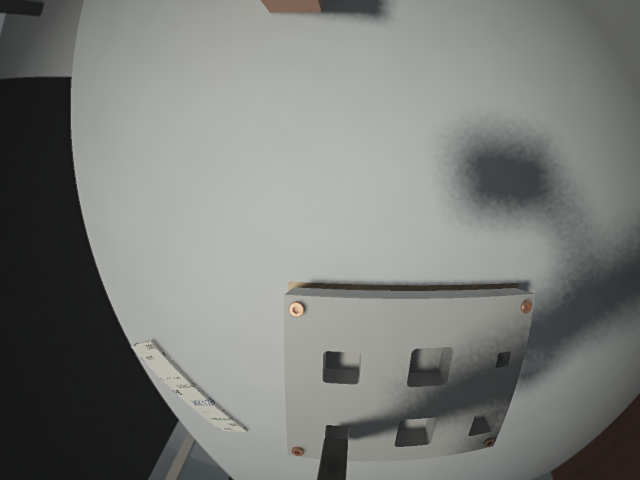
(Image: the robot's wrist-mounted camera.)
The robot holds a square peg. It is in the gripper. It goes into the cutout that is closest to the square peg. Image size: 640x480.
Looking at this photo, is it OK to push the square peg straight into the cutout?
Yes. It's lined up and straight, so guide it straight in.
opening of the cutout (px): (336, 433)
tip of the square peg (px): (335, 446)
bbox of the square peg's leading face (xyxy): [323, 437, 348, 454]
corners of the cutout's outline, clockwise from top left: (325, 424), (349, 426), (347, 442), (324, 440)
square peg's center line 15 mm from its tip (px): (332, 469)
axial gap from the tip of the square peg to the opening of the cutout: 9.3 mm
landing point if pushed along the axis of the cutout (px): (336, 433)
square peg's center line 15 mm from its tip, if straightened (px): (332, 469)
